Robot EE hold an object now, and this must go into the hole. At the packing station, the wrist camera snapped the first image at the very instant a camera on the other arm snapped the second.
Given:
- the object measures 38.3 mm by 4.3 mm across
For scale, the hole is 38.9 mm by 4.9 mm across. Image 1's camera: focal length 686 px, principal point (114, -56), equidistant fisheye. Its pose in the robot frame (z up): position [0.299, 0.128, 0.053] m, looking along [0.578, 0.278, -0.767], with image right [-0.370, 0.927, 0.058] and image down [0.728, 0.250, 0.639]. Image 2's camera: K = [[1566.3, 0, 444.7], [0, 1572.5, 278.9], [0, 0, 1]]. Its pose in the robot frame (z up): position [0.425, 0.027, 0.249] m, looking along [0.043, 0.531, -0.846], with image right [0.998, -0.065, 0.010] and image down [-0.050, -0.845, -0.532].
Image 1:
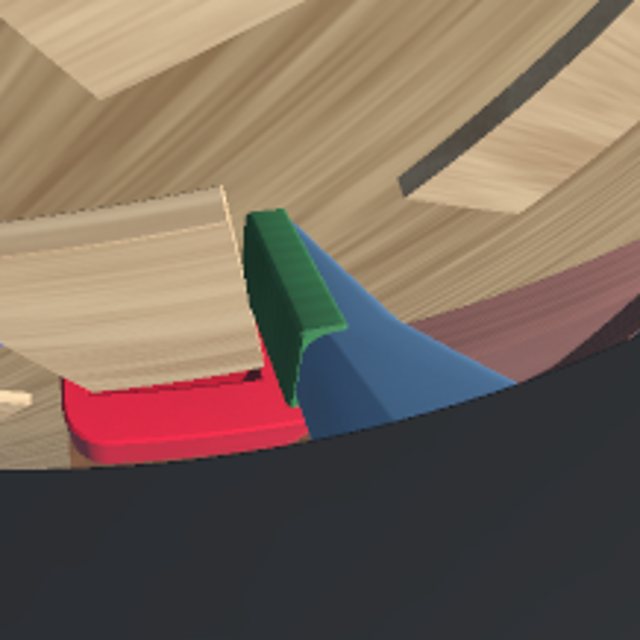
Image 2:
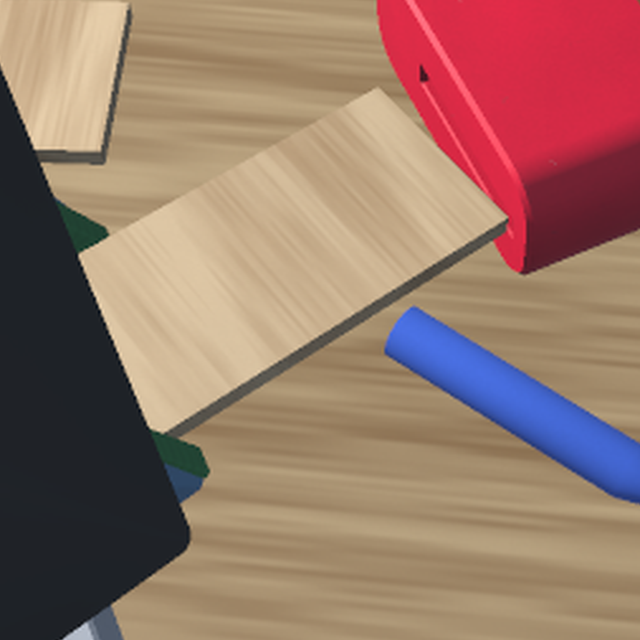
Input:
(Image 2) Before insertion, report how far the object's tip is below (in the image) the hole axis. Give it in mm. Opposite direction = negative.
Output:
0.0
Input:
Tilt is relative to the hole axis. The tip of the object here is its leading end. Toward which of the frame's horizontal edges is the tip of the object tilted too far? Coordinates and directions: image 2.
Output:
Toward the top edge
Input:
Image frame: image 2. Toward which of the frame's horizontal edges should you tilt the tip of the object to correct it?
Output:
Toward the bottom edge
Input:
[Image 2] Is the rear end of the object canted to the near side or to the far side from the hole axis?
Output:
near side
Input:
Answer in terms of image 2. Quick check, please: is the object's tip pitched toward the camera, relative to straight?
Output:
No
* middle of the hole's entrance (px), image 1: (174, 377)
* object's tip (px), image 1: (176, 372)
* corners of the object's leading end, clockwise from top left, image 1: (91, 374), (261, 348), (264, 366), (92, 392)
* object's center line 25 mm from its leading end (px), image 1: (156, 353)
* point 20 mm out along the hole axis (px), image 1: (182, 355)
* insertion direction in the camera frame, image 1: [0.00, 0.77, 0.64]
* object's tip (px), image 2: (441, 157)
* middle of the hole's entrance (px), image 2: (465, 148)
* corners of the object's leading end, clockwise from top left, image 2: (378, 86), (509, 217), (507, 231), (378, 101)
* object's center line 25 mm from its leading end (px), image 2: (333, 221)
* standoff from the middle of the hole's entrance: 4.8 mm
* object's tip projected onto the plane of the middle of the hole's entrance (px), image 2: (465, 148)
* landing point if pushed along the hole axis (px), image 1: (174, 377)
